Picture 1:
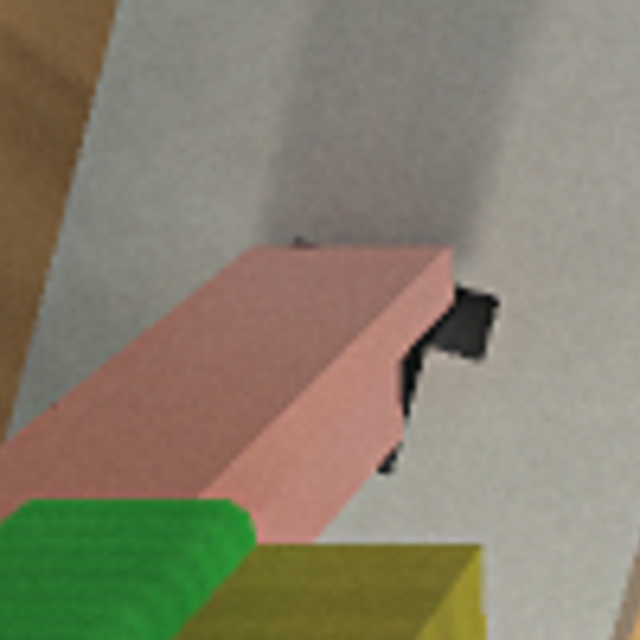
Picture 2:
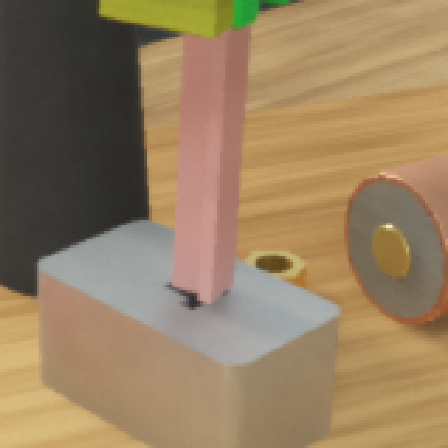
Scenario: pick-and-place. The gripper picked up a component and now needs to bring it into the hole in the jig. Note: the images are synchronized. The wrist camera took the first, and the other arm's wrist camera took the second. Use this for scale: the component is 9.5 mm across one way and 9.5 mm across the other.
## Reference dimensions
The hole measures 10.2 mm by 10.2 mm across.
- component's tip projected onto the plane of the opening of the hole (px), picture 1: [361, 336]

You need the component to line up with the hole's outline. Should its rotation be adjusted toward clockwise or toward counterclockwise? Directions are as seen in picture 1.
It should be adjusted toward clockwise.

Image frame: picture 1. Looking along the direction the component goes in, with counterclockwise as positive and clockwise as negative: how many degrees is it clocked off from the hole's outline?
17°
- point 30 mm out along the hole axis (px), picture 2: [195, 142]
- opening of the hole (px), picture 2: [191, 291]
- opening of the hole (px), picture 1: [370, 366]
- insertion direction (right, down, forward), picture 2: [-0.03, 0.89, 0.46]
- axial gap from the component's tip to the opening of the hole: 0.4 mm
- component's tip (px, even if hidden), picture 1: [359, 338]

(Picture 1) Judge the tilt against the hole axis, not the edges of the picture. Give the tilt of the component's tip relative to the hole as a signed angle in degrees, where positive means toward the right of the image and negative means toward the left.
+2°

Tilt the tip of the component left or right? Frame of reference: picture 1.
Left

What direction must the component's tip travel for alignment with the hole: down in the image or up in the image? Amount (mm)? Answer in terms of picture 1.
1.5 mm down

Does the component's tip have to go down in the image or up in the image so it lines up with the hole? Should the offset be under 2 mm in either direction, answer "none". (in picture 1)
none
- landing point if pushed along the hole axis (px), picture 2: [199, 292]
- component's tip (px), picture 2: [199, 290]
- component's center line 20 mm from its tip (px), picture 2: [205, 191]
